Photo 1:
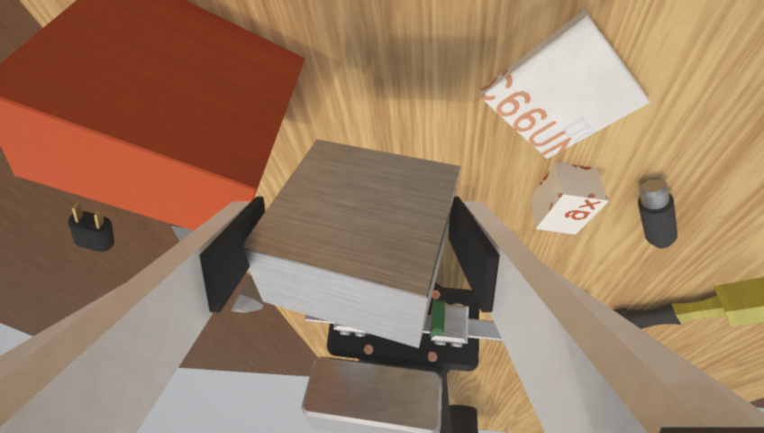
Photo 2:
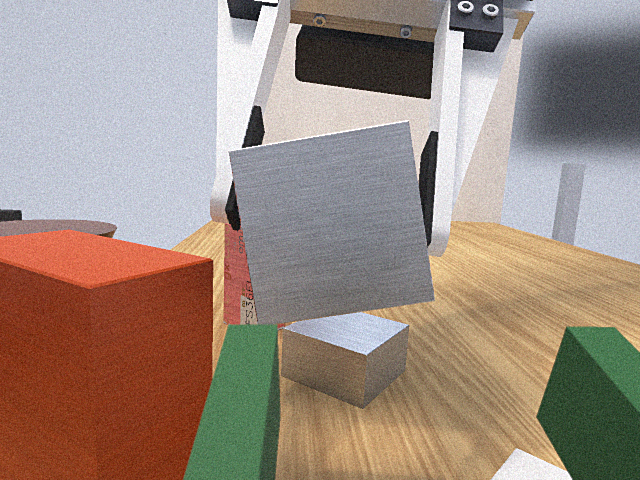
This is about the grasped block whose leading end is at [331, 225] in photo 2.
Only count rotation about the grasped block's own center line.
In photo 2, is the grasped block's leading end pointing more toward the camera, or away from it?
toward

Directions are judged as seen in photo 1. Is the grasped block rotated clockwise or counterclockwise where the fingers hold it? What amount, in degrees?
clockwise, 18°
